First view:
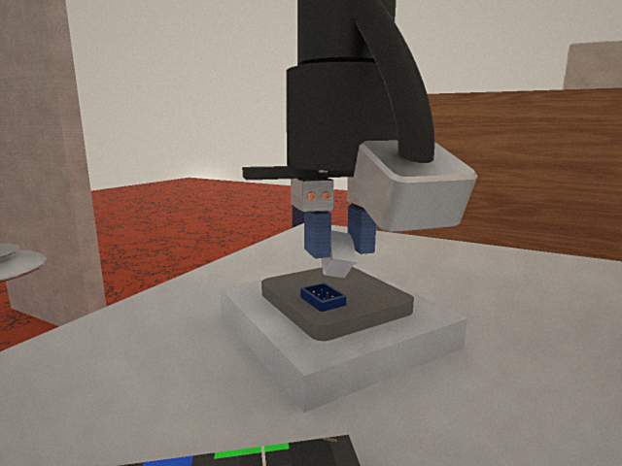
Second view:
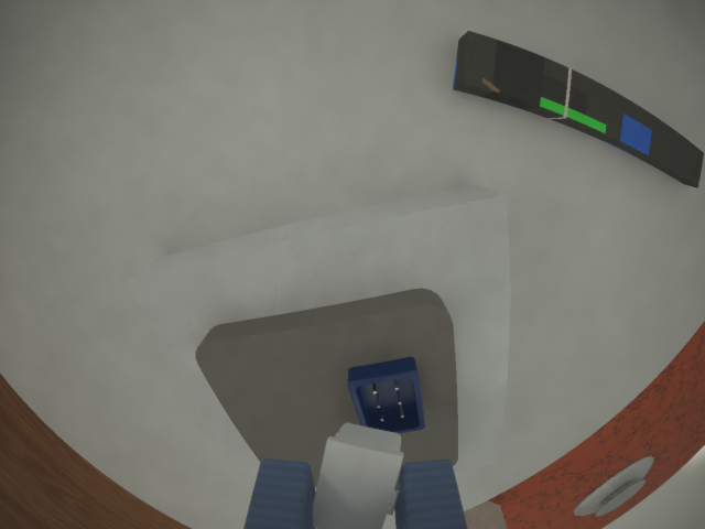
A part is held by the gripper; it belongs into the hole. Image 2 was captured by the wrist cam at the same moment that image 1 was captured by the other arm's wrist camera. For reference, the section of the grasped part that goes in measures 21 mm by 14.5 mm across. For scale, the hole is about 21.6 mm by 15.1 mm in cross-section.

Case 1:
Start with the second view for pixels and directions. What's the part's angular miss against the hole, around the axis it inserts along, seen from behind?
21 degrees clockwise
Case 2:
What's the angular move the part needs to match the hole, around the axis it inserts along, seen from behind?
21 degrees counterclockwise
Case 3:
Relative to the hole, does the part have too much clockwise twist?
Yes.
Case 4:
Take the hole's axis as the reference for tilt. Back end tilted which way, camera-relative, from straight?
Toward the camera.
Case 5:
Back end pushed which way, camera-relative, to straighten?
Away from the camera.
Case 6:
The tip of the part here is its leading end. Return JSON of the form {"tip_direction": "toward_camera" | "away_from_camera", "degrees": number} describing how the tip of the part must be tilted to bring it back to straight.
{"tip_direction": "toward_camera", "degrees": 34}
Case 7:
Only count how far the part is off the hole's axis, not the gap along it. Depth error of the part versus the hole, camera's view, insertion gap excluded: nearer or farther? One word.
farther
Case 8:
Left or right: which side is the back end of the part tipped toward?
Left
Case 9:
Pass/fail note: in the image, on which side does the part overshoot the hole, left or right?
Left
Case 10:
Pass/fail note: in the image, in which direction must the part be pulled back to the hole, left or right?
Right
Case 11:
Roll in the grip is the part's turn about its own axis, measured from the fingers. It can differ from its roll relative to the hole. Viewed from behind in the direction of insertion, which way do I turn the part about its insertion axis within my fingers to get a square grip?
Anticlockwise
